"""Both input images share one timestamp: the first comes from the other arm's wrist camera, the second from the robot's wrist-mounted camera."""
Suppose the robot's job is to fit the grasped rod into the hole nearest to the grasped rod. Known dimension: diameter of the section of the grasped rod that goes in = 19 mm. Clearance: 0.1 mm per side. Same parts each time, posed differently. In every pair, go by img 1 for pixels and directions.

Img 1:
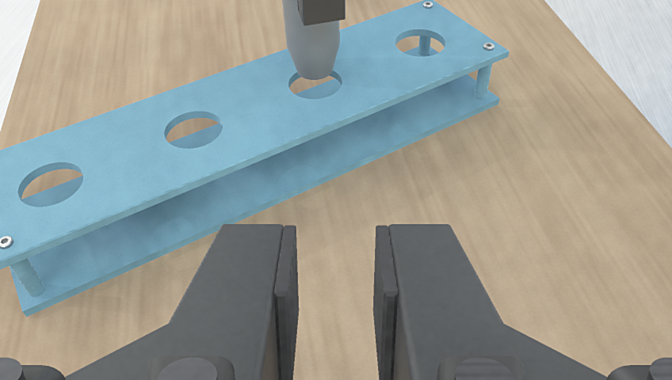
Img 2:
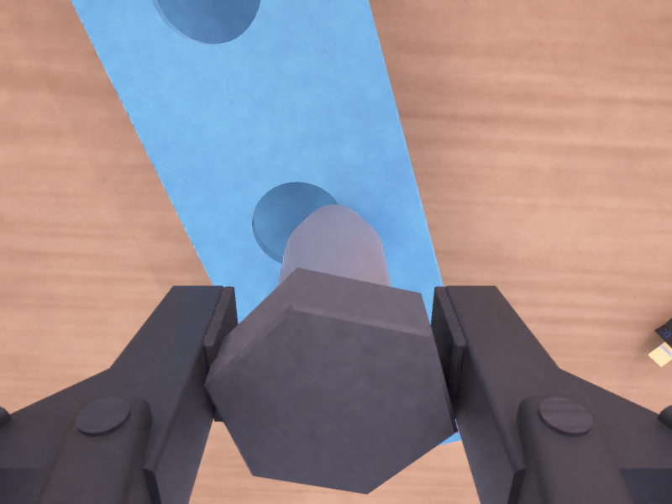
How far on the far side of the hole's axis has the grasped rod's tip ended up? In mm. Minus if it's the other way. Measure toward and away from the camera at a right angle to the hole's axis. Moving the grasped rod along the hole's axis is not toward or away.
7.6
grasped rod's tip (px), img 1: (314, 69)
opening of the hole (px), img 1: (315, 82)
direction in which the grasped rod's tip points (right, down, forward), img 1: [0.03, 0.70, 0.72]
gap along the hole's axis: 0.4 mm

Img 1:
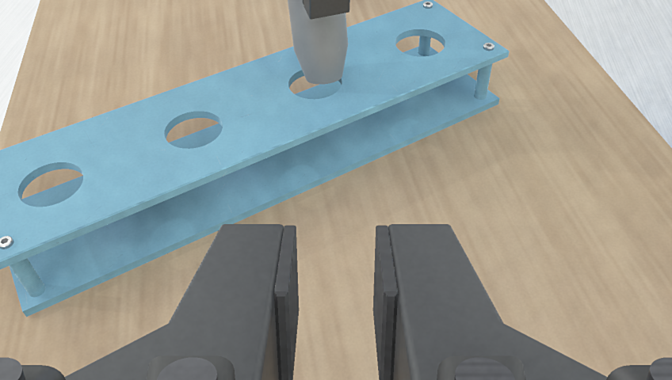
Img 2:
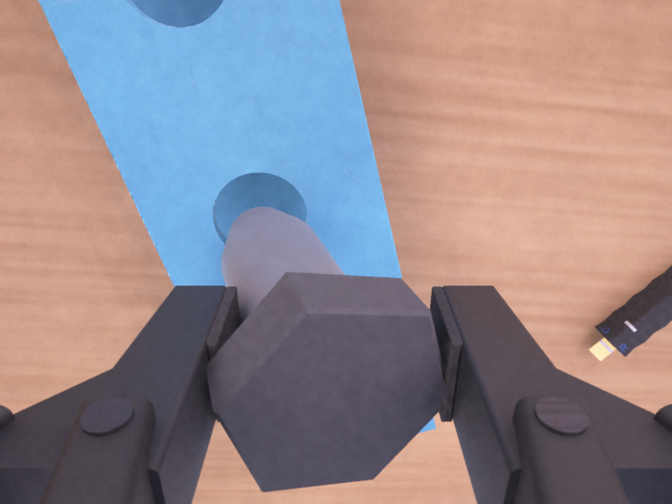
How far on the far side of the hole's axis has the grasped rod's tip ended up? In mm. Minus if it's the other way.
0.7
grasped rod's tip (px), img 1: (324, 77)
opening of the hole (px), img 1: (315, 82)
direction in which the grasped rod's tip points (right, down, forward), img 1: [0.09, 0.84, 0.54]
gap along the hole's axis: 1.7 mm

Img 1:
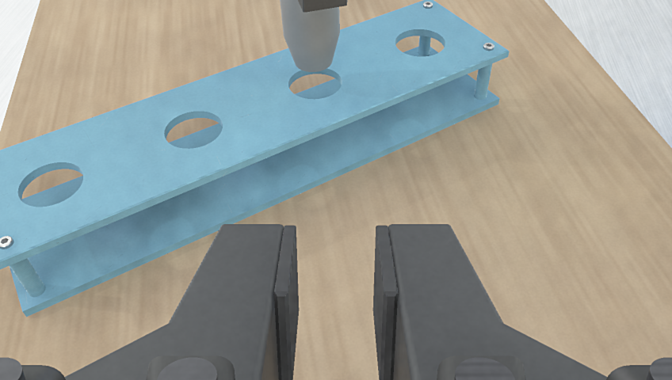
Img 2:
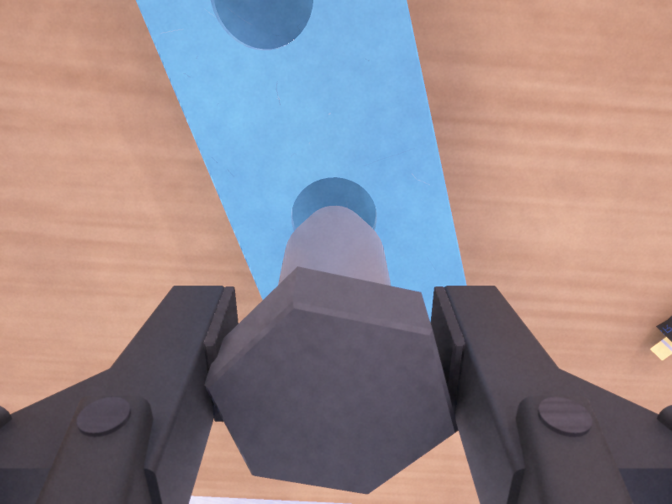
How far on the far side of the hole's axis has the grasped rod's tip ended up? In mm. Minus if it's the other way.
0.1
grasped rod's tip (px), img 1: (313, 61)
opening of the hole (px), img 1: (315, 82)
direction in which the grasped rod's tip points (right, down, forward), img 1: [0.03, 0.70, 0.72]
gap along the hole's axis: 9.1 mm

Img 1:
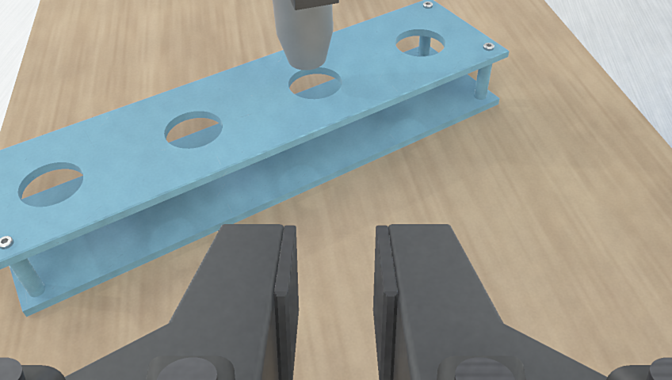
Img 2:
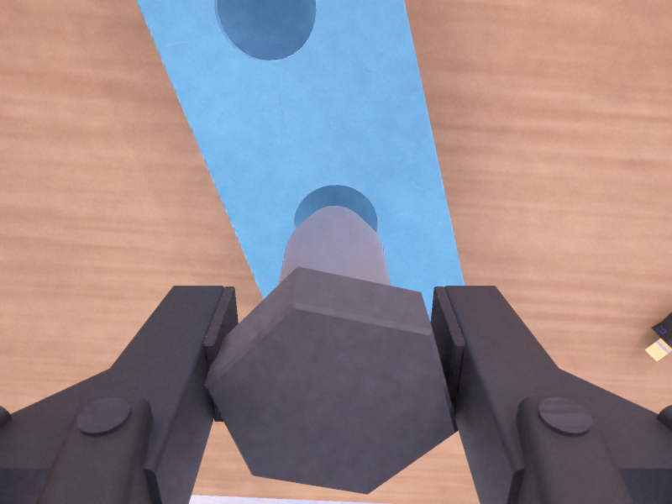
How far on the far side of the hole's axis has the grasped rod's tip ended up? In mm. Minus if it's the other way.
-0.7
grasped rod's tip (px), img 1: (307, 59)
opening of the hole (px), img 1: (315, 82)
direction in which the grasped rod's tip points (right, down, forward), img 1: [0.03, 0.69, 0.72]
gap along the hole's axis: 10.7 mm

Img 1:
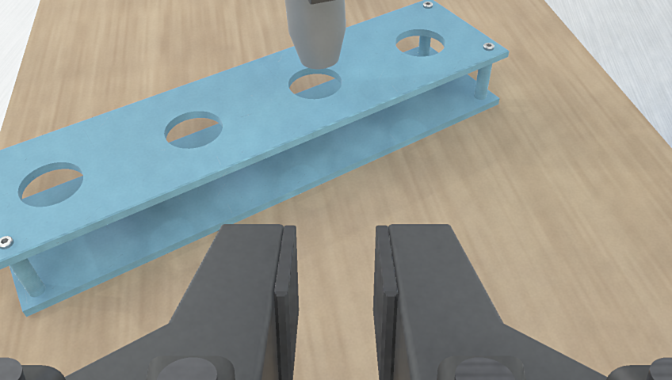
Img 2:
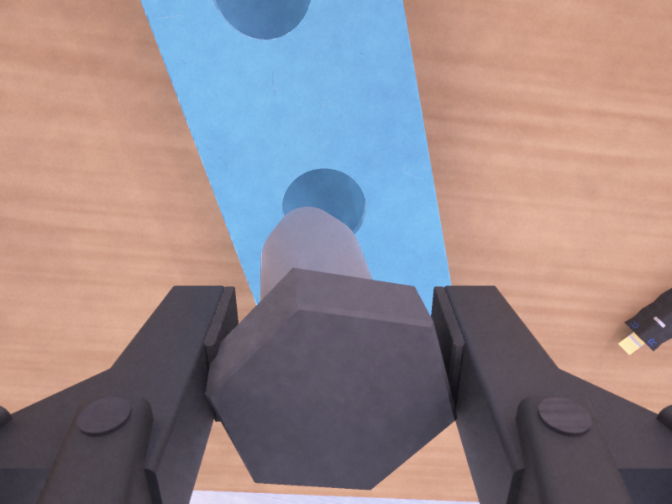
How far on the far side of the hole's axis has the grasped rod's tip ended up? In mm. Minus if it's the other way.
-3.4
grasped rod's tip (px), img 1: (319, 59)
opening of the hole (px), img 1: (315, 82)
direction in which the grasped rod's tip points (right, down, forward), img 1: [0.06, 0.75, 0.66]
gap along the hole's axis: 12.1 mm
